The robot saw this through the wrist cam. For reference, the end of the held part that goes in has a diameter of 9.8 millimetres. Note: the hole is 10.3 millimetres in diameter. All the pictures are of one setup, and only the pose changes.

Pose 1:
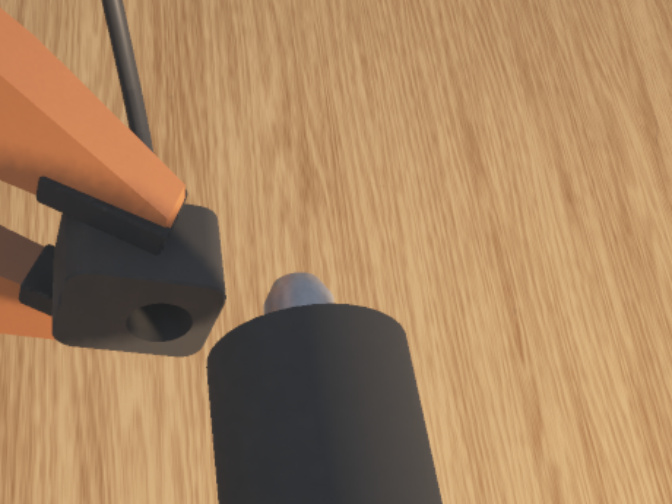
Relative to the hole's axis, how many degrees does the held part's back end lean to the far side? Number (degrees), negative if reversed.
4.3
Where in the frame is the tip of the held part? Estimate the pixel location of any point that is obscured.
[295, 286]
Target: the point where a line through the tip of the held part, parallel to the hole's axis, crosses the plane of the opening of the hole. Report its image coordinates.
[291, 257]

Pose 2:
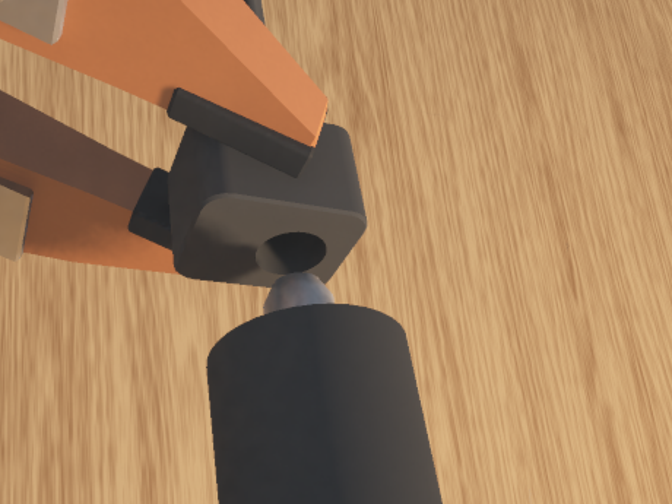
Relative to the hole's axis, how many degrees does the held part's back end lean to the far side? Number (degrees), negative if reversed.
0.0
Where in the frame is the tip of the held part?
[295, 286]
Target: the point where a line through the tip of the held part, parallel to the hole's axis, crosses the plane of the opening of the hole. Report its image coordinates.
[291, 254]
